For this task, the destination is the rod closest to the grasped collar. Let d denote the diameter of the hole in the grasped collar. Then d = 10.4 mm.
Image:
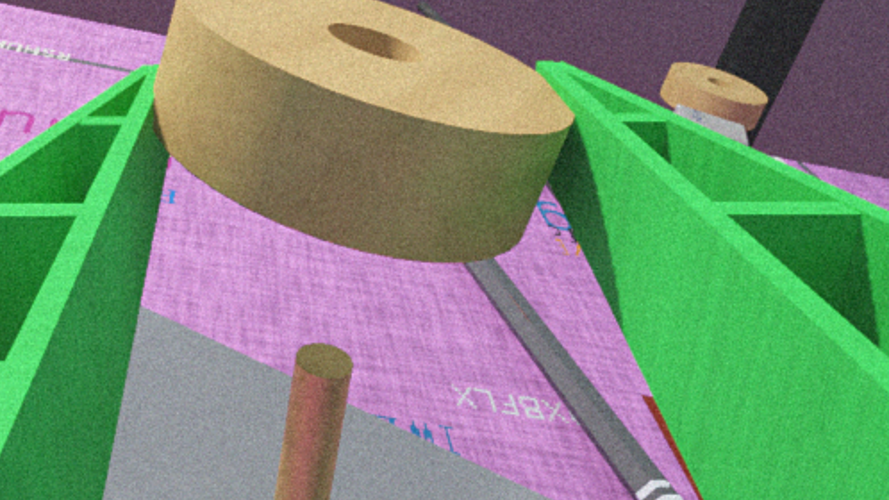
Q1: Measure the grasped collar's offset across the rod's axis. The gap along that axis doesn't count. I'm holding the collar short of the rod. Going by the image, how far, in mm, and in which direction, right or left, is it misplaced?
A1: 2.2 mm, left

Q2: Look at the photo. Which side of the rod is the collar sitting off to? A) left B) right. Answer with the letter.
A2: A

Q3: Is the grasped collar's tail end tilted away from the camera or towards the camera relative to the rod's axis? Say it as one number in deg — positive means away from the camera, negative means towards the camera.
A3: 2

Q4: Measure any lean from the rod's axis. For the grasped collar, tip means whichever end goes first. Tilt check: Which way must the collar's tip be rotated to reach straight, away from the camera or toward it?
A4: The tip must be rotated 2° away from the camera.

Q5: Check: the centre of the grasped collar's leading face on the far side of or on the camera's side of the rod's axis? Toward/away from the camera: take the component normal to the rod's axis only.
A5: far side

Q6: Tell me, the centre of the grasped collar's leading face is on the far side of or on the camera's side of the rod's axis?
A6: far side

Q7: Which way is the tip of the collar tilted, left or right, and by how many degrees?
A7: Left, 10 degrees

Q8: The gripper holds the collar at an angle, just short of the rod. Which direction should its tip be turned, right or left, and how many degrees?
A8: Right, 10 degrees

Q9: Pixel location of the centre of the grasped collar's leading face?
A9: (335, 157)

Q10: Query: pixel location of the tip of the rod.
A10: (324, 360)

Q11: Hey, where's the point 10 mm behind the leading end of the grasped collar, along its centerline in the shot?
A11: (365, 72)

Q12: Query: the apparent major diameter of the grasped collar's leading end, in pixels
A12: 395 px

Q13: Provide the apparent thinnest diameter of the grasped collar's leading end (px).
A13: 142 px

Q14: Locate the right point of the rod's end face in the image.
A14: (353, 365)

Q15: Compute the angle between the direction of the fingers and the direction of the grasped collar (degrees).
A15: 92°

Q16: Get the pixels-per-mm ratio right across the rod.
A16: 9.2

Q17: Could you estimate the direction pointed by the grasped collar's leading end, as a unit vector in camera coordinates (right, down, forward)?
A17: [-0.27, 0.90, 0.33]

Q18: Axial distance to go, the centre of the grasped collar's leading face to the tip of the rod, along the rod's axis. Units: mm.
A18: 22.0 mm

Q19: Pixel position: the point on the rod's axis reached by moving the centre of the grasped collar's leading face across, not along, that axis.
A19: (353, 180)

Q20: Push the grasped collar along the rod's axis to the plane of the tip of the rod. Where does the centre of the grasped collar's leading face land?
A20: (309, 330)
